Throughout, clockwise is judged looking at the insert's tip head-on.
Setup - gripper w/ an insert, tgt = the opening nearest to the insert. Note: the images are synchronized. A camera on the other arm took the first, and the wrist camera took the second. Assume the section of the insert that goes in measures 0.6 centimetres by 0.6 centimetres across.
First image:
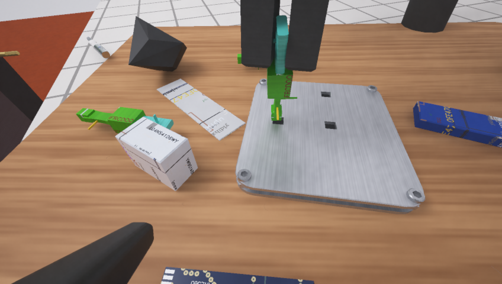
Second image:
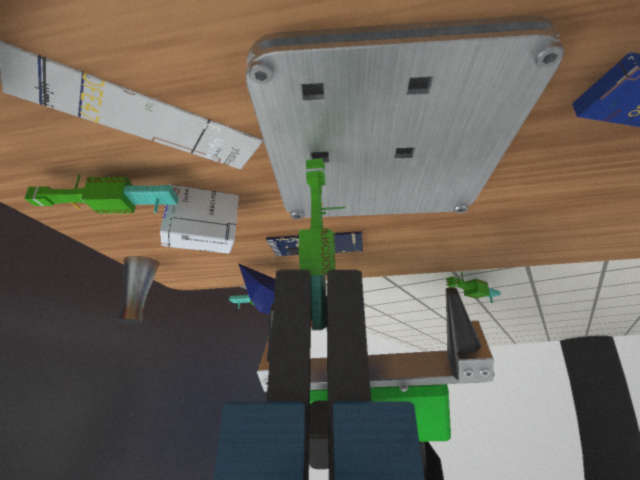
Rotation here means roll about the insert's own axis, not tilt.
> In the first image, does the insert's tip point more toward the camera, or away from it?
away
